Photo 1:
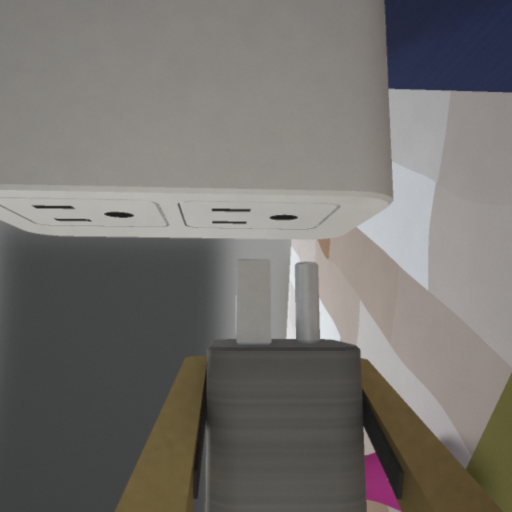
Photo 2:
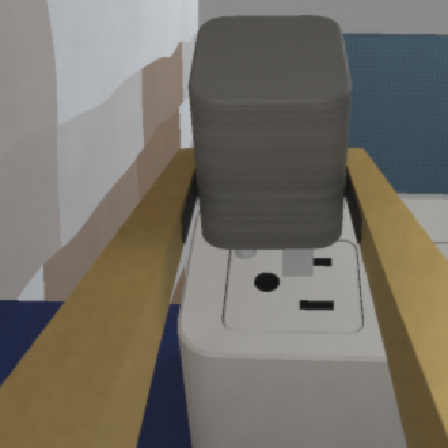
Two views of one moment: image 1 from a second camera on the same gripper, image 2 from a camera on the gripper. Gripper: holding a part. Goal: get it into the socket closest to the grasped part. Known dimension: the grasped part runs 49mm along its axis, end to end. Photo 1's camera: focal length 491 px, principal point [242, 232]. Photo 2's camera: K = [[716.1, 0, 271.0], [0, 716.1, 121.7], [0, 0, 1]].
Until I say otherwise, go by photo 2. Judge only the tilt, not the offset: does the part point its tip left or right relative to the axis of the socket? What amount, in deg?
0°

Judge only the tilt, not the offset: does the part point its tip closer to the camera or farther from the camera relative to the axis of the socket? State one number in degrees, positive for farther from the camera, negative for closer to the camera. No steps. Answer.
0
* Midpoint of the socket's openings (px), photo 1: [255, 217]
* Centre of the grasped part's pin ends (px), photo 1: [277, 262]
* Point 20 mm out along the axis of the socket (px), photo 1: [254, 316]
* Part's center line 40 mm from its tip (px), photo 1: [280, 473]
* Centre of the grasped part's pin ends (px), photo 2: [272, 252]
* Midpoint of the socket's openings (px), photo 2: [293, 282]
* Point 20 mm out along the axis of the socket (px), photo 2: [294, 216]
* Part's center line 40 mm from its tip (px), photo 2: [270, 97]
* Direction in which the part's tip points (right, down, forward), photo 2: [0.01, 0.82, 0.58]
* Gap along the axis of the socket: 9.3 mm
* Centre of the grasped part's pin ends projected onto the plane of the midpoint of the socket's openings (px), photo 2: [272, 282]
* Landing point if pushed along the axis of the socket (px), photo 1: [277, 217]
